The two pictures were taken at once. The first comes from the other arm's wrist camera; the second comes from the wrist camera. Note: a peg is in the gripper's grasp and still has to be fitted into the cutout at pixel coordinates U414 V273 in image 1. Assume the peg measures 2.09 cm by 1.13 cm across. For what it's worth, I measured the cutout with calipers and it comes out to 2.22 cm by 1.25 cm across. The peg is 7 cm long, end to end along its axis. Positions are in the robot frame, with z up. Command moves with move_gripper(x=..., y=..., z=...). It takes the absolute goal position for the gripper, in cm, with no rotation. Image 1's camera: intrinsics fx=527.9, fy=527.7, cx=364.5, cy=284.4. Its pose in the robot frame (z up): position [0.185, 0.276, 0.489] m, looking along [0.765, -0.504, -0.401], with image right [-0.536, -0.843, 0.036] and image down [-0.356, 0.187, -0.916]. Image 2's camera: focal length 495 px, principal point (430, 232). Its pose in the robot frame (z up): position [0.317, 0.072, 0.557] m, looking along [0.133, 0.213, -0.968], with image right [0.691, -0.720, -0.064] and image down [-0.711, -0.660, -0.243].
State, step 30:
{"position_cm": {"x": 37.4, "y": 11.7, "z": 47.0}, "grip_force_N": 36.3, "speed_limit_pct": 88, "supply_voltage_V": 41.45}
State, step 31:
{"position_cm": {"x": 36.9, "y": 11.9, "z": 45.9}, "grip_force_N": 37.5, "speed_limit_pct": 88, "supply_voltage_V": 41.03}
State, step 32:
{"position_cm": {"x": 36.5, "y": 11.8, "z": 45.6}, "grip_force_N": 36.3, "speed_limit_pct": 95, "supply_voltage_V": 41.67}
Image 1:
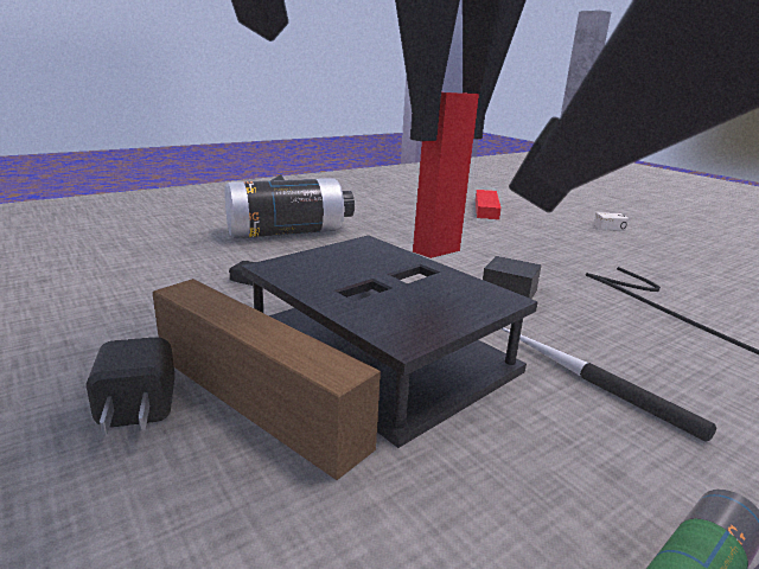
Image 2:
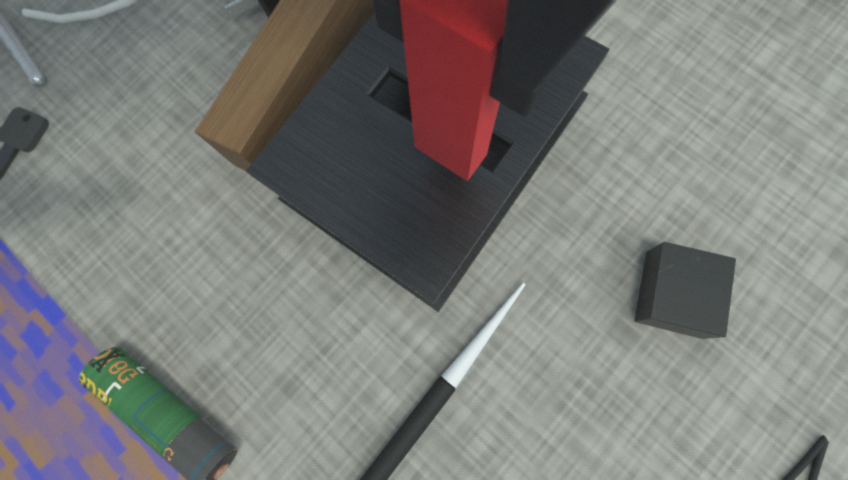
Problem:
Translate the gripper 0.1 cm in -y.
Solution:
move_gripper(x=36.5, y=11.7, z=45.6)
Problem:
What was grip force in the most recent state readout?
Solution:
36.3 N
